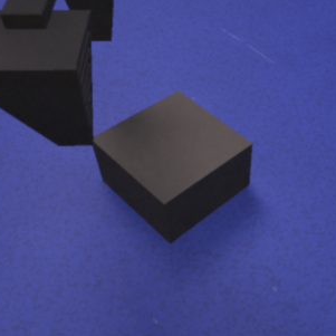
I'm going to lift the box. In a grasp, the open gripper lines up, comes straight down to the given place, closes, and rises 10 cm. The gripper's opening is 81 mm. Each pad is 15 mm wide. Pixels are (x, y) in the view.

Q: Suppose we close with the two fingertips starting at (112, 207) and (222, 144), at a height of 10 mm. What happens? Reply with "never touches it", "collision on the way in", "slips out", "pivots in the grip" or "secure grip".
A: secure grip
